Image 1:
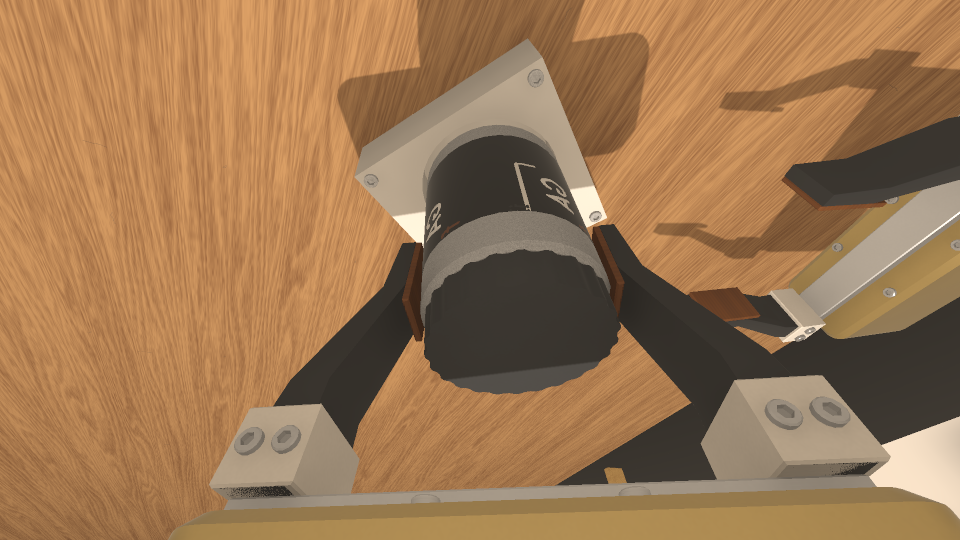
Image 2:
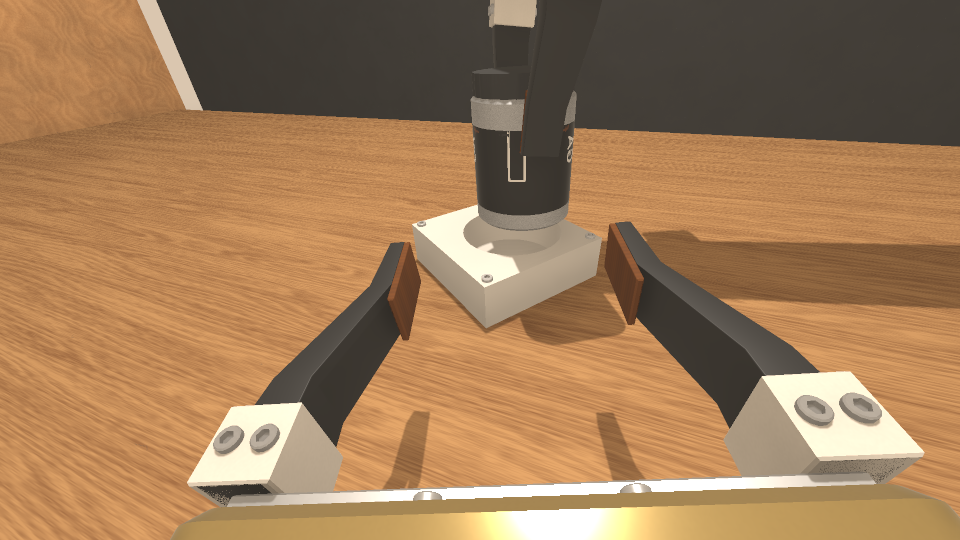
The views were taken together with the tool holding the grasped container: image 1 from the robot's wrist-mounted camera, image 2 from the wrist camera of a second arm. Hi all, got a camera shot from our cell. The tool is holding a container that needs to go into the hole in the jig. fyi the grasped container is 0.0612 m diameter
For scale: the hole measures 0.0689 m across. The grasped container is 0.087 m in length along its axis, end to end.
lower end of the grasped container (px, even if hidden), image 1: (493, 187)
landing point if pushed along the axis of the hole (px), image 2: (522, 228)
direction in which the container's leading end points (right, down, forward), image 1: [-0.07, -0.71, 0.70]
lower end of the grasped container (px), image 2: (522, 212)
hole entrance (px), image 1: (491, 187)
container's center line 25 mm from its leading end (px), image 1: (499, 220)
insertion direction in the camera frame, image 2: [0.04, 0.83, 0.55]
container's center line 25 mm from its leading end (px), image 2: (522, 177)
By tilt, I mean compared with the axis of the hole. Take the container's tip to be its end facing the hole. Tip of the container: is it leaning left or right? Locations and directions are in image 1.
Right.
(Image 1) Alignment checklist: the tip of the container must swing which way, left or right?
left
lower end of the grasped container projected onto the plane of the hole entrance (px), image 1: (490, 173)
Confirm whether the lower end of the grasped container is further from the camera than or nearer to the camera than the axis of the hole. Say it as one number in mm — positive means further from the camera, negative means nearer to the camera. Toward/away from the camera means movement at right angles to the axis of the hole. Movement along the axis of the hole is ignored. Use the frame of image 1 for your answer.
-7
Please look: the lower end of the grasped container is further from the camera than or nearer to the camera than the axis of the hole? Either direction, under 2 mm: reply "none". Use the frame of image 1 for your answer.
nearer
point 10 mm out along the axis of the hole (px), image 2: (511, 217)
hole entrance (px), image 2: (511, 229)
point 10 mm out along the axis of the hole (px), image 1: (493, 198)
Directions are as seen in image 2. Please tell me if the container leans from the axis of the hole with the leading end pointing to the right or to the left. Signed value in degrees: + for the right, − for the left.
1
